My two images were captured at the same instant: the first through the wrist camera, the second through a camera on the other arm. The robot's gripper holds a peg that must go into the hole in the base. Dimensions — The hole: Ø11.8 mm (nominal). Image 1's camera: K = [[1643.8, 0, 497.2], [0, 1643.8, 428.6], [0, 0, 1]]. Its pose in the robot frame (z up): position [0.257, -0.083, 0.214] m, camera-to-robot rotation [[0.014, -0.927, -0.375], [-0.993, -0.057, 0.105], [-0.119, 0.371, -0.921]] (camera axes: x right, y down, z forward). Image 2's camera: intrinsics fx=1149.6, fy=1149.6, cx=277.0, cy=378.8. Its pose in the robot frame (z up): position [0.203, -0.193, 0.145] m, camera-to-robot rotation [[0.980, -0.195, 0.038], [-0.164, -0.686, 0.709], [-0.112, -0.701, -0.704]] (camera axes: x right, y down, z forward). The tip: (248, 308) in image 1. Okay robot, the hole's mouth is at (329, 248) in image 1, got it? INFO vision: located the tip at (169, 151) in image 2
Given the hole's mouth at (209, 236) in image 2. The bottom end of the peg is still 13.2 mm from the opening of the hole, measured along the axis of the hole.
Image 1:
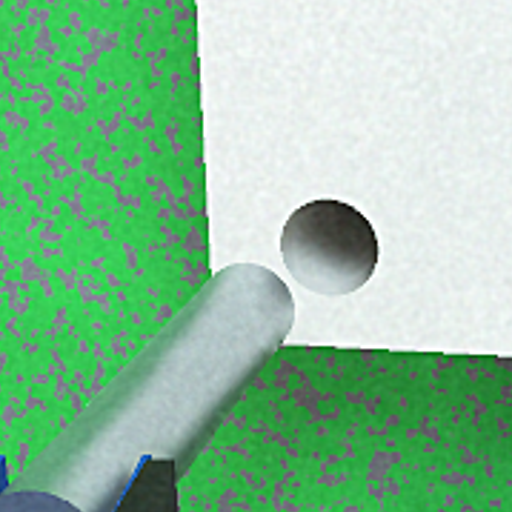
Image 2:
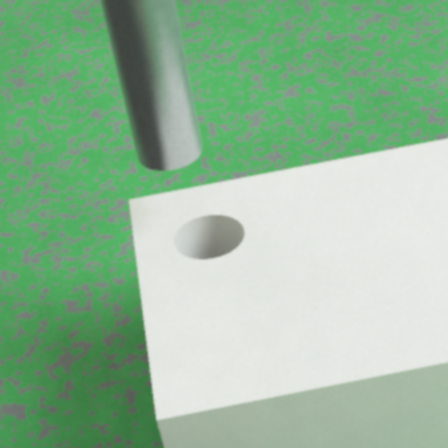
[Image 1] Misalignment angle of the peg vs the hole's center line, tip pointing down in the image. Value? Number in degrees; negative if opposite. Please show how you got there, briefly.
Tip at (248, 308)
50 mm back along its center line: (94, 489)
If it were straight, that would be at (94, 489)
The difference has a component of 0.0 px down in the image
At about 10.98 px/mm, that's 0.0 / 10.98 = 0.0 mm
Its tail end leans asin(0.0 / 50) = 0° that way
=> 0
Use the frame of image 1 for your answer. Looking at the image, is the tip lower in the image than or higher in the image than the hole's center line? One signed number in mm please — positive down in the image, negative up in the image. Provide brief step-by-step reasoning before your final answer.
Tip at (248, 308), hole at (329, 248)
Gap along the axis ≈ 13.2 mm
Pushed straight in, it lands at (277, 274)
Its miss has a component of 28.1 px down in the image
Scale that way ≈ 8.16 px/mm
Offset = 28.1 / 8.16 = 3.4 mm
=> 3.4
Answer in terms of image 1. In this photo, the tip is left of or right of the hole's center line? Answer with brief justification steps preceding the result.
Tip at (248, 308), hole at (329, 248)
Gap along the axis ≈ 13.2 mm
Pushed straight in, it lands at (277, 274)
Its miss has a component of 53.3 px left
Scale that way ≈ 8.28 px/mm
Offset = 53.3 / 8.28 = 6.4 mm
=> left
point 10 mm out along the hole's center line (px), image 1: (310, 272)
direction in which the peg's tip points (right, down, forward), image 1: [0.12, -0.37, 0.92]
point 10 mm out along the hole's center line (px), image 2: (199, 186)
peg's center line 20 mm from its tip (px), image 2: (145, 37)
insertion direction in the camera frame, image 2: [0.11, 0.70, 0.70]
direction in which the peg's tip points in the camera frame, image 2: [0.11, 0.70, 0.70]
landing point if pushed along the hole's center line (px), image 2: (183, 217)
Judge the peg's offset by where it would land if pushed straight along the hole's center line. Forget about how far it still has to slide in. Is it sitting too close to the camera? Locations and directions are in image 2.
No
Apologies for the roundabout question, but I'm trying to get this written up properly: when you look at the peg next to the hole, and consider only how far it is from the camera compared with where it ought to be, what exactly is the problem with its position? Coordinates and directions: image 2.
It's too far from the camera
